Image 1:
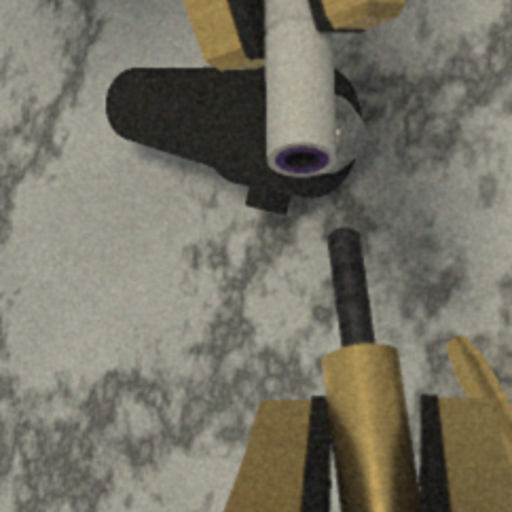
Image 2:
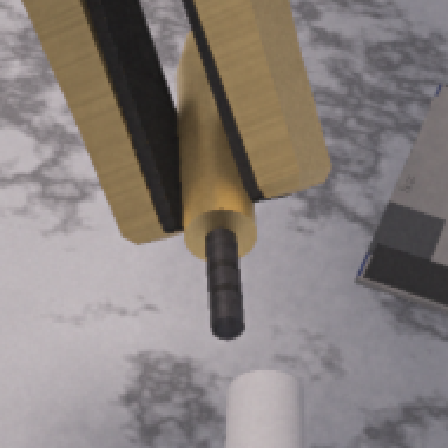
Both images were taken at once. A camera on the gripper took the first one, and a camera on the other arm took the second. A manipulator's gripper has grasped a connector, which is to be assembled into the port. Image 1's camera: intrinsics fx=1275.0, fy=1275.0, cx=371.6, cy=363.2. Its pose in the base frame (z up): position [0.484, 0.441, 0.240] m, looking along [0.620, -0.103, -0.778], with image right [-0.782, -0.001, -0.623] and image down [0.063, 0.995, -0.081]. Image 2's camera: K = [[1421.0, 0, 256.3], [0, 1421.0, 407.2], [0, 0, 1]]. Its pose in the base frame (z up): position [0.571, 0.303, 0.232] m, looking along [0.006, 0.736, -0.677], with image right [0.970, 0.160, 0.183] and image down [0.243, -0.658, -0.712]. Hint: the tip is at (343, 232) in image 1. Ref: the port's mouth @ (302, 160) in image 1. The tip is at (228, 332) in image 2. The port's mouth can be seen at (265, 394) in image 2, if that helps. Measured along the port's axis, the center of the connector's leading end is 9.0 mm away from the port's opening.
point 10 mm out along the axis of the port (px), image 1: (304, 245)
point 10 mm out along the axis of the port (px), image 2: (266, 315)
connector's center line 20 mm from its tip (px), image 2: (217, 199)
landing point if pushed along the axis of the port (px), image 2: (225, 402)
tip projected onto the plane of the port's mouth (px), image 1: (340, 155)
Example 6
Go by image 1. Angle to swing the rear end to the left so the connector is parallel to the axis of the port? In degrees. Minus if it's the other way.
+5.3
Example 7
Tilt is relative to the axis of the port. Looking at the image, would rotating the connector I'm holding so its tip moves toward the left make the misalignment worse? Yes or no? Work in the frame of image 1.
Yes
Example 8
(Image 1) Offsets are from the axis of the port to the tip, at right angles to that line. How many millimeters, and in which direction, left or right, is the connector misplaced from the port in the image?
4.1 mm, right
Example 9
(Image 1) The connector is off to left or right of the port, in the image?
Right
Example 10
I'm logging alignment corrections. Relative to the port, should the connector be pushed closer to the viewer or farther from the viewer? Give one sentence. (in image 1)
It should be pushed farther from the viewer.
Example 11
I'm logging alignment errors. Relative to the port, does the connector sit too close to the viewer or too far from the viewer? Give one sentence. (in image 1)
It sits too close to the viewer.
